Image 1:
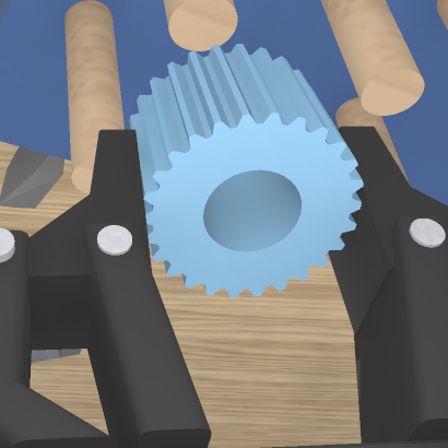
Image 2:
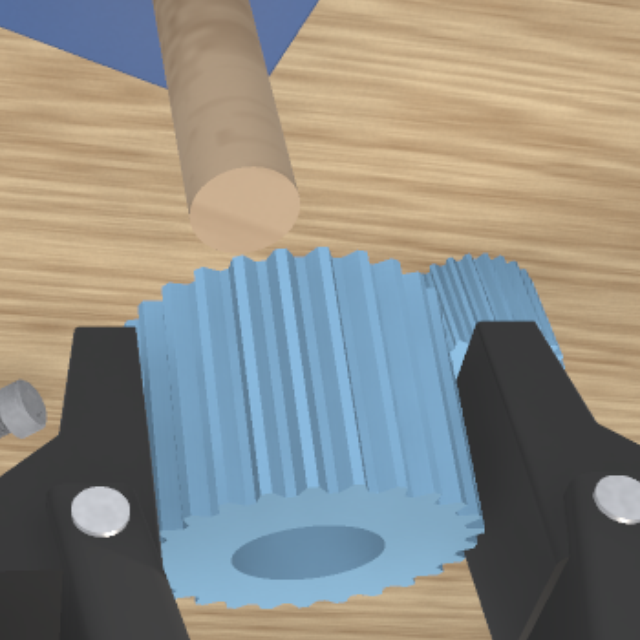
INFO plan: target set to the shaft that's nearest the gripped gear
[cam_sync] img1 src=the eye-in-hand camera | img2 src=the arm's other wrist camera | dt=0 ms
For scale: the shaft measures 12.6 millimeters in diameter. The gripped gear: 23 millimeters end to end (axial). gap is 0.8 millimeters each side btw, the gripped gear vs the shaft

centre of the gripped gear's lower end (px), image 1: (222, 133)
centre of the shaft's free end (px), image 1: (203, 24)
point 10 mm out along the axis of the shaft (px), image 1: (211, 59)
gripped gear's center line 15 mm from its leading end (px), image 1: (240, 181)
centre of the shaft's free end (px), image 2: (244, 211)
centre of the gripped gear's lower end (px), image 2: (278, 335)
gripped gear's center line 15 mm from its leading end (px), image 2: (297, 473)
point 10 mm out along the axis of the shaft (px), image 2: (257, 270)
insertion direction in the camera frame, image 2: [-0.06, -0.75, 0.66]
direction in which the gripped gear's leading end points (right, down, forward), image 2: [-0.06, -0.90, 0.44]
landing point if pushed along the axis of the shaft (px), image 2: (245, 182)
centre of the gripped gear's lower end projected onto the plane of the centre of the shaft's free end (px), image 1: (202, 41)

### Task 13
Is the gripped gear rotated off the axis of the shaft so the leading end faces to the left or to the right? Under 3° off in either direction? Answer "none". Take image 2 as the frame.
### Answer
right

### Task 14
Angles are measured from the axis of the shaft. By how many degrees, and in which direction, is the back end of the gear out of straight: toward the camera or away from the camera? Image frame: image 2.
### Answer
15°, away from the camera

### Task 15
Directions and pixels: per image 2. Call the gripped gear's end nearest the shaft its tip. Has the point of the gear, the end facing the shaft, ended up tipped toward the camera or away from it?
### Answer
Toward the camera

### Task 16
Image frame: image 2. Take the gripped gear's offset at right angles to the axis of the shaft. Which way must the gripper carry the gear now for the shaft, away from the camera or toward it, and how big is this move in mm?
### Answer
Away from the camera, 4.0 mm.

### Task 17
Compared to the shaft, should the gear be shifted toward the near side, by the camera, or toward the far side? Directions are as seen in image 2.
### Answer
Toward the far side, 4.0 mm.
